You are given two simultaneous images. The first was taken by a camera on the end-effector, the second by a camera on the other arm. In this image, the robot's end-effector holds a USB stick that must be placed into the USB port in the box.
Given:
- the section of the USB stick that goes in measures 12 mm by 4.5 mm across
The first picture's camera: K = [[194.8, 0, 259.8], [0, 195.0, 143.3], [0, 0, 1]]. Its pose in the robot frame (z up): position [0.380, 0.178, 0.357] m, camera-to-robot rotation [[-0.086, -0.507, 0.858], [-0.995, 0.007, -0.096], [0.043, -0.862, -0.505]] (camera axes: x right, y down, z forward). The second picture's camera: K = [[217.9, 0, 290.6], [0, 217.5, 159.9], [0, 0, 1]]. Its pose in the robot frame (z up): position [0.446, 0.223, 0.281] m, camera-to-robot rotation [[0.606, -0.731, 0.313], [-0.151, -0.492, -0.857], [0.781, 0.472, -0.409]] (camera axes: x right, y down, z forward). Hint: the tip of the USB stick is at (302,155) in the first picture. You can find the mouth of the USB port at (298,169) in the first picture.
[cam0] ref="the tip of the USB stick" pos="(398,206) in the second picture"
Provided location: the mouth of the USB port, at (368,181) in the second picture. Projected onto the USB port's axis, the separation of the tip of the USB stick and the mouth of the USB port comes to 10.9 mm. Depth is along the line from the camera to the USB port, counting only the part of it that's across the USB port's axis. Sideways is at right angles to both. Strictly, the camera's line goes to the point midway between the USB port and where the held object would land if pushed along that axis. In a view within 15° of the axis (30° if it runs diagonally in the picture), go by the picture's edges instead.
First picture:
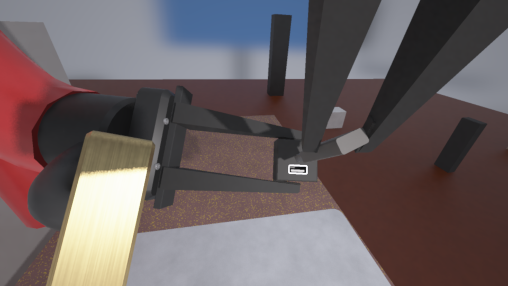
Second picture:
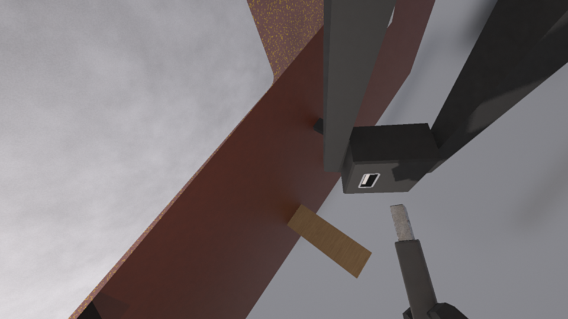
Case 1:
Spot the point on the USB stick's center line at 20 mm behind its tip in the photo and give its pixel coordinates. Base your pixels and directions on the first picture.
(318,150)
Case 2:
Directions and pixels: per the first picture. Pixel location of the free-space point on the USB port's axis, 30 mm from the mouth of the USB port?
(313,169)
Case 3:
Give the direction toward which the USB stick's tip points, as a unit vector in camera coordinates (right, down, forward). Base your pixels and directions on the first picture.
[-0.24, 0.19, 0.95]
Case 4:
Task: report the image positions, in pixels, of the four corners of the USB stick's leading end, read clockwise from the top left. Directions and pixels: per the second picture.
(389,205), (403,203), (406,207), (393,209)
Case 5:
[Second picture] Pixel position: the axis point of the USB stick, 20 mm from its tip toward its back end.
(413,265)
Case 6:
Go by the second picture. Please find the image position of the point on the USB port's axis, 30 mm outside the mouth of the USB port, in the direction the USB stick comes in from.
(384,262)
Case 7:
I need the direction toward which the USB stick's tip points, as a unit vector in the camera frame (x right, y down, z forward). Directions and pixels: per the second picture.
[-0.09, -0.93, 0.37]
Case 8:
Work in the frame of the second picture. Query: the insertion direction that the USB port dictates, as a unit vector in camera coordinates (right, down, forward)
[0.00, -0.87, 0.50]
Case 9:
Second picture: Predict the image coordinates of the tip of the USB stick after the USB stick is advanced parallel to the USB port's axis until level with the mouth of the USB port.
(391,180)
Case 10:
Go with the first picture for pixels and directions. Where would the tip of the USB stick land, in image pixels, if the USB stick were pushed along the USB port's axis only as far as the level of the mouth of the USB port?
(298,156)
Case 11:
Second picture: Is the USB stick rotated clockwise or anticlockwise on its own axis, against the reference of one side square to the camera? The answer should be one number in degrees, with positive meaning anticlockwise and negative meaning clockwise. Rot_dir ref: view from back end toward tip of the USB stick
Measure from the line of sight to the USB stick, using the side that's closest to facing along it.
4
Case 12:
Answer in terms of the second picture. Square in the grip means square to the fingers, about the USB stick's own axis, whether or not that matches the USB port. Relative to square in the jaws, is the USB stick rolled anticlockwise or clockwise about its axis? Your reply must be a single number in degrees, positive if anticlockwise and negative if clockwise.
25
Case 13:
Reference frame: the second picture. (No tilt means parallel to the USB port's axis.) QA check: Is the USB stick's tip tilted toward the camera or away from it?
The tip is tilted 10° toward the camera.
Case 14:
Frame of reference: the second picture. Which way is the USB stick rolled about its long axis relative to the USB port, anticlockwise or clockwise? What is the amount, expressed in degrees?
Anticlockwise, 26°
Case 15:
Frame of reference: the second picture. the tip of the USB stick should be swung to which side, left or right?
right
